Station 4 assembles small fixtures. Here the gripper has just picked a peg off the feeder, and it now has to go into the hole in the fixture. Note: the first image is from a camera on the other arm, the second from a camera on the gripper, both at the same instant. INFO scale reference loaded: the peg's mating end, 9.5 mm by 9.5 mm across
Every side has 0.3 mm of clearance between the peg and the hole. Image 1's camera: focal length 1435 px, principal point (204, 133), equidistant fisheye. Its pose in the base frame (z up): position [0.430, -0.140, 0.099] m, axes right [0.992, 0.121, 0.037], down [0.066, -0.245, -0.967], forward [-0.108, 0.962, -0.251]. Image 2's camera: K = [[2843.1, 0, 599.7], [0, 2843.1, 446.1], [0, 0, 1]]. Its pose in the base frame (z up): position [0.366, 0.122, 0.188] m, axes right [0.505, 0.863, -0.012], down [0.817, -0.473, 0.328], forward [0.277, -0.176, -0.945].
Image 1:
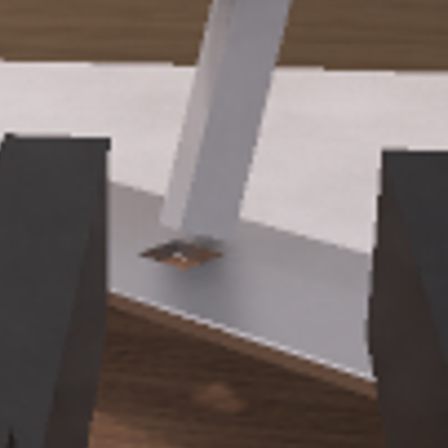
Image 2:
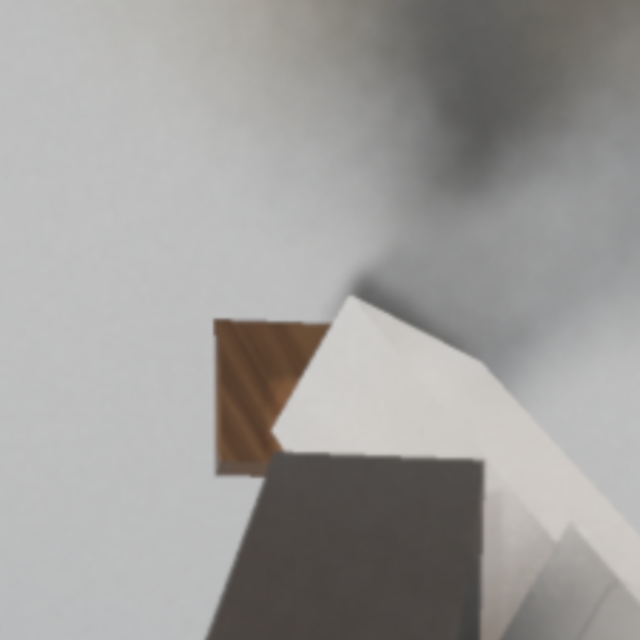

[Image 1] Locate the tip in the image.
(195, 232)
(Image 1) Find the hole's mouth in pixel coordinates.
(180, 254)
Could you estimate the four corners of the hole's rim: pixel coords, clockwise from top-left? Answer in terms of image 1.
(136, 254), (177, 239), (225, 254), (184, 269)
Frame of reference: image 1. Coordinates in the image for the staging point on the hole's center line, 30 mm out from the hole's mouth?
(187, 72)
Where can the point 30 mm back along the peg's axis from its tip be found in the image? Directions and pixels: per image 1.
(238, 54)
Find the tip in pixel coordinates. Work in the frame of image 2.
(377, 396)
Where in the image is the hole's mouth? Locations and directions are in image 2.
(297, 401)
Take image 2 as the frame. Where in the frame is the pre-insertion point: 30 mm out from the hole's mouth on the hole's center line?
(231, 582)
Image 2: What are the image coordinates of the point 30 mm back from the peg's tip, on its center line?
(515, 574)
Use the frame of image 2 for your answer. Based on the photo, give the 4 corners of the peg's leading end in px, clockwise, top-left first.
(349, 294), (480, 362), (403, 494), (271, 430)
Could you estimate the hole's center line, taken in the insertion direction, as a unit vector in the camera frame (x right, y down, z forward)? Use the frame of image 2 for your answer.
[0.01, -0.33, 0.94]
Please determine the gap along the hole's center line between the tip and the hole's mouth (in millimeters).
2 mm
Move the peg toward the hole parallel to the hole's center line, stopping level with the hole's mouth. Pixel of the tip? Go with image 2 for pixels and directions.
(380, 384)
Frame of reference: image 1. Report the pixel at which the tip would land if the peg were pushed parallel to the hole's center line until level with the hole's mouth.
(194, 245)
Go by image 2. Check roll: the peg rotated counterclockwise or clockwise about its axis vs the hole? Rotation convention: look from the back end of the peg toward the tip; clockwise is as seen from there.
Clockwise
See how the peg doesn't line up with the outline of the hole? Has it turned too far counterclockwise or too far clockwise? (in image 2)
clockwise
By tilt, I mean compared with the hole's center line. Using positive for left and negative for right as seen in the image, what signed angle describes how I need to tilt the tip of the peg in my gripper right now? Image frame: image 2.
-18°
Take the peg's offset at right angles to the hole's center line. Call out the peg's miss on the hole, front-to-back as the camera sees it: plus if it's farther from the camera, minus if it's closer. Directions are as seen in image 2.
-3 mm
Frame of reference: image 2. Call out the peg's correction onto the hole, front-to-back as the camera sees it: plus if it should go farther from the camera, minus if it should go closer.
+3 mm
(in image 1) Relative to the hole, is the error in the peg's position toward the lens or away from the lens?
Away from the lens
